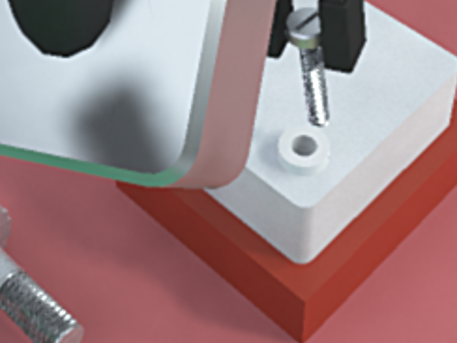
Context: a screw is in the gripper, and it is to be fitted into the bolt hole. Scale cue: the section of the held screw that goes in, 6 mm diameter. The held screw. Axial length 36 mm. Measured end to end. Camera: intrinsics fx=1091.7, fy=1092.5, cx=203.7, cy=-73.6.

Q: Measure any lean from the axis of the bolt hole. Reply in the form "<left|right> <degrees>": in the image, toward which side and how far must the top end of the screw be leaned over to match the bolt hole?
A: right 7.3

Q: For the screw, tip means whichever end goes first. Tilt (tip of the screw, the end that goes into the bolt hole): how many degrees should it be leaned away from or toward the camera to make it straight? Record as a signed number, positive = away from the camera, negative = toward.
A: 2.0°

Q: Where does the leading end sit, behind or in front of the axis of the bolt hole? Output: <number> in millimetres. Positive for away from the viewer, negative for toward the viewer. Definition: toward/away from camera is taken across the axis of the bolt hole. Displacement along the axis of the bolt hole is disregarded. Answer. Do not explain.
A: 2

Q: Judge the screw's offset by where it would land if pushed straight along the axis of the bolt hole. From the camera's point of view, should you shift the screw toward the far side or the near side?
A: The near side
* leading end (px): (318, 119)
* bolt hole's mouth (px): (304, 145)
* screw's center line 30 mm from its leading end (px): (309, 38)
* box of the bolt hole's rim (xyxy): [290, 135, 317, 156]
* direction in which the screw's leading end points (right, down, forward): [0.14, 0.78, 0.60]
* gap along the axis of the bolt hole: 8 mm
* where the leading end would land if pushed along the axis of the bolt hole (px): (317, 139)
